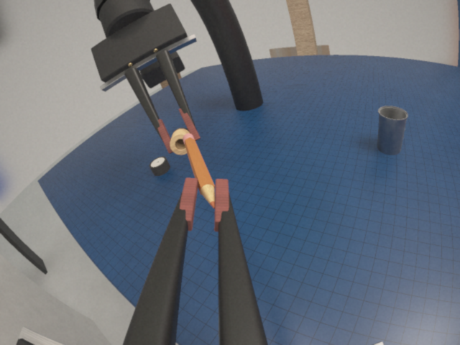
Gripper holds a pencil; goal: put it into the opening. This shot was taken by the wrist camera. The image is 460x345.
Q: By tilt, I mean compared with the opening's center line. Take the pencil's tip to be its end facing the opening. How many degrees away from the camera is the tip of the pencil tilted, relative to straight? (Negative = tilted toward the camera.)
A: -6°

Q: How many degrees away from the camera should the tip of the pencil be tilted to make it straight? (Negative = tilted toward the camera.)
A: 6°

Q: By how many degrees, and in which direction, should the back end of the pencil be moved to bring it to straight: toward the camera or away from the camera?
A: 6°, toward the camera

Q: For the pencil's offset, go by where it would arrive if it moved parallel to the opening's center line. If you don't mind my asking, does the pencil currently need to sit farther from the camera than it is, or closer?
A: farther

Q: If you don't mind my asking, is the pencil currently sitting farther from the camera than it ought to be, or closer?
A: closer

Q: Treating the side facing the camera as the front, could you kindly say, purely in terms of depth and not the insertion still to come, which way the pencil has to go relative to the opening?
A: Toward the back

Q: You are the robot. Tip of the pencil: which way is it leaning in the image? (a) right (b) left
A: b

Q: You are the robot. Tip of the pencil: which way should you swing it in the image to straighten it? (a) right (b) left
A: a

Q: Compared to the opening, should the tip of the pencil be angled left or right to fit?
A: Right.

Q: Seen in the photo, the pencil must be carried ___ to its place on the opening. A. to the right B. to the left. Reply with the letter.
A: B

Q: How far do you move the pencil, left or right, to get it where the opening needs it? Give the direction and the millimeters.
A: 6.6 mm left
